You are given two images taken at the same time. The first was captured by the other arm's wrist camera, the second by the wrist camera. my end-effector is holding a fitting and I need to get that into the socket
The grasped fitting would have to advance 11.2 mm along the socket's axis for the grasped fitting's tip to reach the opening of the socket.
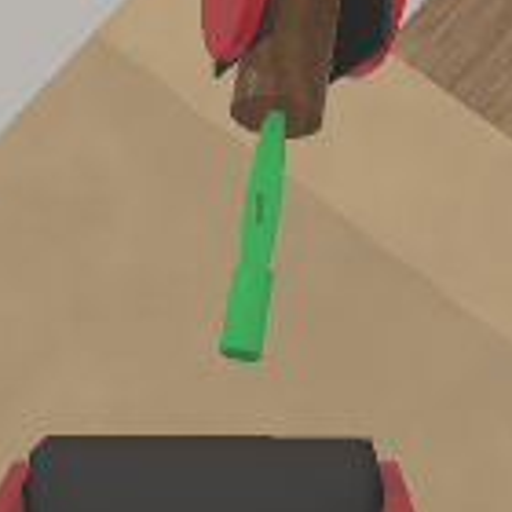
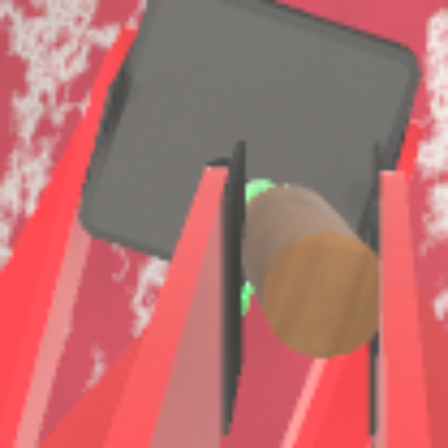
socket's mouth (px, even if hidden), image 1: x=191, y=453
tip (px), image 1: x=240, y=355
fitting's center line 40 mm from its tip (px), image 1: x=289, y=29
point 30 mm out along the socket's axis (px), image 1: x=194, y=189
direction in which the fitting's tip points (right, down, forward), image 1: [-0.14, 0.96, -0.23]
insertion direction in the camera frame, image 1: [0.00, 0.99, -0.17]
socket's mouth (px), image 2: x=224, y=179
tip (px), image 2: x=260, y=199
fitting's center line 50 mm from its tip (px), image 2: x=310, y=272
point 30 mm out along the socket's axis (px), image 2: x=201, y=217
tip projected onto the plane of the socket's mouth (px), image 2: x=266, y=186
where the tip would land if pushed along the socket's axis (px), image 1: x=239, y=454
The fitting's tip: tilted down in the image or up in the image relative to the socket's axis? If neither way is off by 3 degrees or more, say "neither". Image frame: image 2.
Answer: neither
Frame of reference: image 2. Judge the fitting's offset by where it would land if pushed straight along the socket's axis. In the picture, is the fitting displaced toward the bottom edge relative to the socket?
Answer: Yes
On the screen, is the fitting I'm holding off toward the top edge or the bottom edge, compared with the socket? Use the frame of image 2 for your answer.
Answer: bottom
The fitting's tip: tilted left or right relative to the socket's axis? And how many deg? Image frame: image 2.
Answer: left, 8.7 degrees
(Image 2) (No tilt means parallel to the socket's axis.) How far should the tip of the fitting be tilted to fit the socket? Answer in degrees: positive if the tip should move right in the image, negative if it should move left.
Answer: +8.7°
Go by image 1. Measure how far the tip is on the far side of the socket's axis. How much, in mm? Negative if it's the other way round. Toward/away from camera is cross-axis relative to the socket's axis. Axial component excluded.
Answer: 0.7
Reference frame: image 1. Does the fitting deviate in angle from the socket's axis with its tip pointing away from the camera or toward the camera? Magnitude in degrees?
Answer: toward, 3.4 degrees
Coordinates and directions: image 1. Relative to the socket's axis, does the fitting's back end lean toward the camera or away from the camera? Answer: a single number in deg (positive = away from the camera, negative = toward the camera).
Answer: 3.4
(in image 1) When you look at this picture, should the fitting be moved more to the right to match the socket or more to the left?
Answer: left
